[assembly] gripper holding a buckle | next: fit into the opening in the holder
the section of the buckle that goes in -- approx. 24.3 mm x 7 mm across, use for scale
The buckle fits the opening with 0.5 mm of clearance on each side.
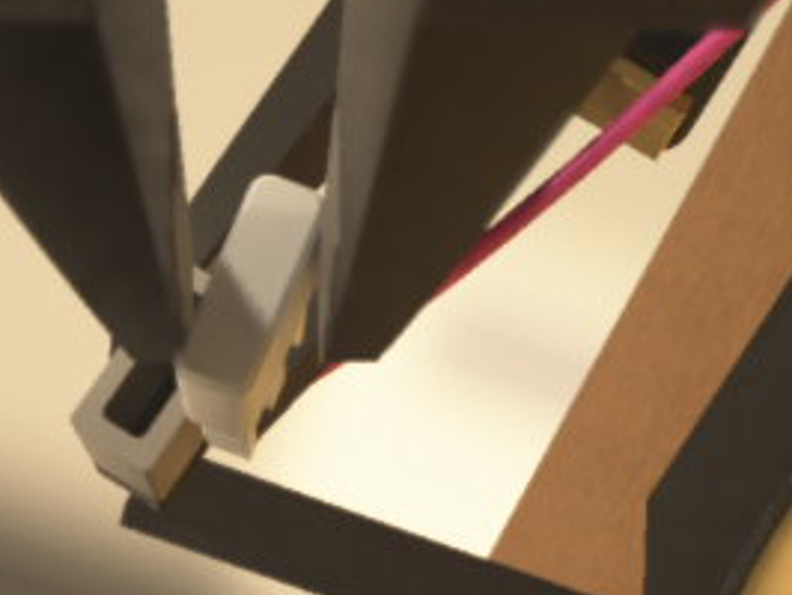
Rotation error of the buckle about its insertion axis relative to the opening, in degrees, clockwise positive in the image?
-11
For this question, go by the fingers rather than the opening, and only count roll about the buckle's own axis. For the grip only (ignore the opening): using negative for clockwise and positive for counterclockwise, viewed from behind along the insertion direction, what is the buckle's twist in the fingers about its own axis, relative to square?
-22°
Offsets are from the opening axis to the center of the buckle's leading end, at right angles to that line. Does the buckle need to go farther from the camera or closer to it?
Farther from the camera, by 8.5 mm.
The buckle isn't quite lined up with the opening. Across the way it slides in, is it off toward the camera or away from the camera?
toward
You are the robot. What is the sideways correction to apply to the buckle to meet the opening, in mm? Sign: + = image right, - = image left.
-13.4 mm
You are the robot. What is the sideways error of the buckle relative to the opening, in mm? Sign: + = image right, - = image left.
+13.4 mm
